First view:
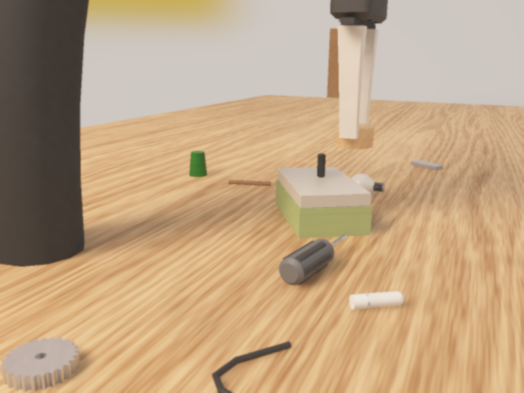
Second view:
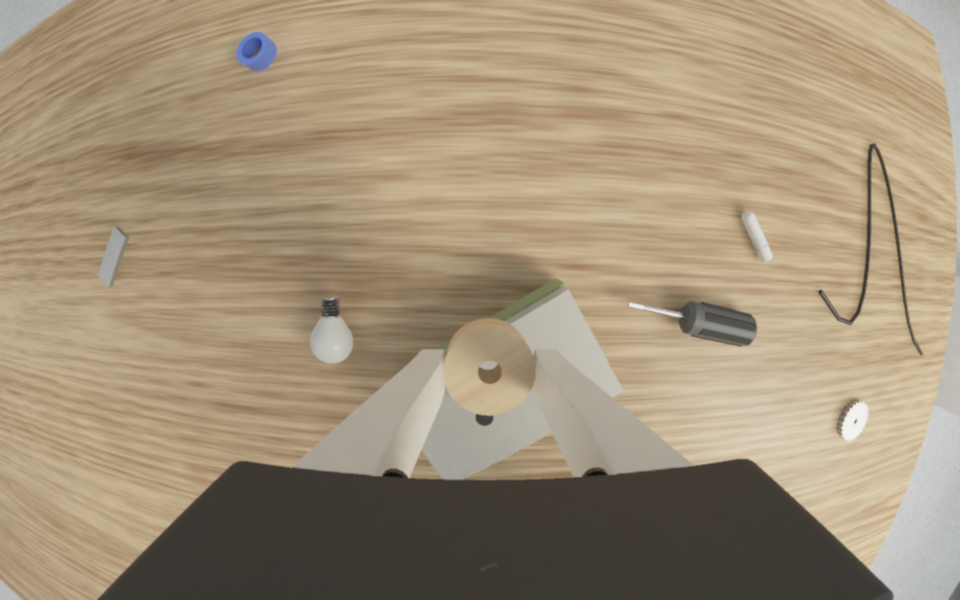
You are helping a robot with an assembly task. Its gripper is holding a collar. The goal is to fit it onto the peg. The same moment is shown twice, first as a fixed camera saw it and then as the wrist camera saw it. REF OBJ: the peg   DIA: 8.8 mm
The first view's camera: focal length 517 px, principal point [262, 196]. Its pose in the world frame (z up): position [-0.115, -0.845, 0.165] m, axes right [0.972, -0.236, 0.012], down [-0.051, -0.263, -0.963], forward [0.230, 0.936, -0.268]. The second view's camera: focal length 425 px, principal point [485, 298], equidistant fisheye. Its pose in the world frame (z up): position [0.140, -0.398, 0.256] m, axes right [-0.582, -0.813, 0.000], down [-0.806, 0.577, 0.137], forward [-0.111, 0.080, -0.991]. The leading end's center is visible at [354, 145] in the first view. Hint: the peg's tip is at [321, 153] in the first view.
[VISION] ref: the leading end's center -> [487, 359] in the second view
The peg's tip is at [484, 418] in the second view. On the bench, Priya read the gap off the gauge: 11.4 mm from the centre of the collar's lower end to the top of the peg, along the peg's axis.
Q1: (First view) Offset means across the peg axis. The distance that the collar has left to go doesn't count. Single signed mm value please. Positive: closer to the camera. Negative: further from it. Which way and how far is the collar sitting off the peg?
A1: 9.2

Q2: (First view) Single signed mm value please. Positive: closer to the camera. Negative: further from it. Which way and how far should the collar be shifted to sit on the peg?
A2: -9.2

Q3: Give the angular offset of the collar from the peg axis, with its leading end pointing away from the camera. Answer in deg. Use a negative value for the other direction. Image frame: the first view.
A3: +2

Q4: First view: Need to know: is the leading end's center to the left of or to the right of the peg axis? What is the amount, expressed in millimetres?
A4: right, 32.4 mm
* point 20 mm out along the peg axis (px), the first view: [322, 134]
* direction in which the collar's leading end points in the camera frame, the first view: [-0.01, 0.95, 0.30]
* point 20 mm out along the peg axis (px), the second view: [484, 437]
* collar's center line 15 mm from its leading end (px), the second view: [489, 369]
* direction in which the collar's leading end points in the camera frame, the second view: [-0.03, -0.12, 0.99]
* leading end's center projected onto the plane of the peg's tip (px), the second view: [487, 352]
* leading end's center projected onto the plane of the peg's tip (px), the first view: [353, 156]

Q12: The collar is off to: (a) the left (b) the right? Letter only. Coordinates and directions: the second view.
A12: b

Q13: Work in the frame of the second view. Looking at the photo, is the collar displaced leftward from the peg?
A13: No
